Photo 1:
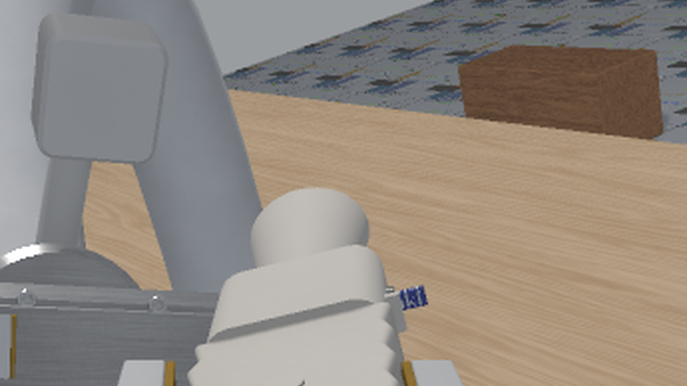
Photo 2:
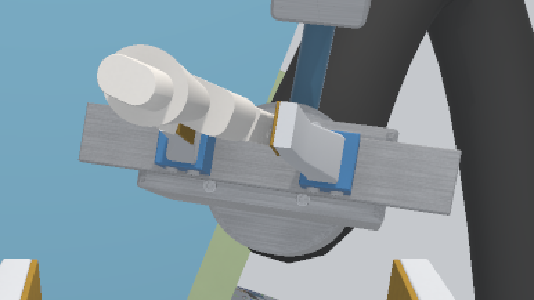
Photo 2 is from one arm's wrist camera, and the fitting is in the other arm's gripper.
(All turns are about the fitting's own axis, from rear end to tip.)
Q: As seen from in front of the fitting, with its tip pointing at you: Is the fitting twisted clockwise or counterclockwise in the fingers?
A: Clockwise
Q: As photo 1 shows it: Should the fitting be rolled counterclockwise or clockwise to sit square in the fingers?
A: Clockwise
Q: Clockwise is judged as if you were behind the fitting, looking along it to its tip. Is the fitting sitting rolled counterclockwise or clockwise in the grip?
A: Counterclockwise
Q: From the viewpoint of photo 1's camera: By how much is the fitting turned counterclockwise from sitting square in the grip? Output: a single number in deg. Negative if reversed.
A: +16
